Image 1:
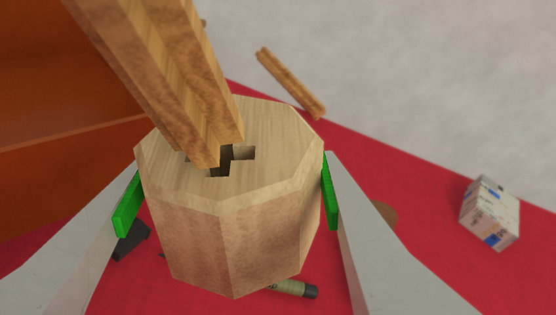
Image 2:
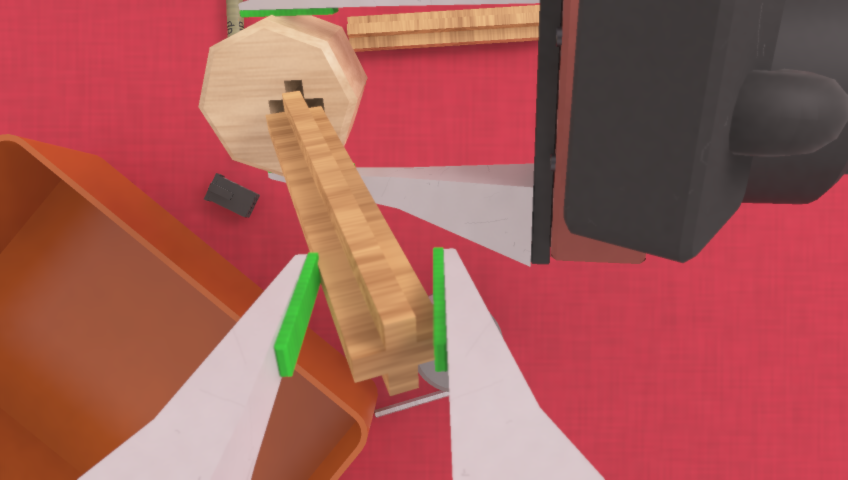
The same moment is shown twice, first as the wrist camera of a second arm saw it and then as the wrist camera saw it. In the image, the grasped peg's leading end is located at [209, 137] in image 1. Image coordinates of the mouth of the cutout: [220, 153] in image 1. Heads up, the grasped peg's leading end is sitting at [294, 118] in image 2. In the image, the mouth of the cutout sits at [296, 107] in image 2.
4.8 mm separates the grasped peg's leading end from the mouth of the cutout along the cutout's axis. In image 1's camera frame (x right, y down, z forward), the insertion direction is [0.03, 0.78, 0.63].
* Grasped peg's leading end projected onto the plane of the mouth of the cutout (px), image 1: [212, 154]
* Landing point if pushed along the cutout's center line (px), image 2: [298, 114]
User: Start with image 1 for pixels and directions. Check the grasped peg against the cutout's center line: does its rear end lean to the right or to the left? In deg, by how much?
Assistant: 12.1° left
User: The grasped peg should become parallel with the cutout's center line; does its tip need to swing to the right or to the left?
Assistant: Left
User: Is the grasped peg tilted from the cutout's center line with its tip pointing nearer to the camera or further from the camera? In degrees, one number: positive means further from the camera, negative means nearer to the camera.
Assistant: 18.2
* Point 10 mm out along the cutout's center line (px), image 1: [214, 117]
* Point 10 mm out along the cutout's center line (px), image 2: [289, 117]
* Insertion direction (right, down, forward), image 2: [0.01, -0.45, 0.89]
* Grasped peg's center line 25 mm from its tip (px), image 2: [311, 156]
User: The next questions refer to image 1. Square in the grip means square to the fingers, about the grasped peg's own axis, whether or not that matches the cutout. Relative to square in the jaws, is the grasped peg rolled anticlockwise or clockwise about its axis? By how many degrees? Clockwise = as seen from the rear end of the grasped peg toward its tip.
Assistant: 1.6° clockwise
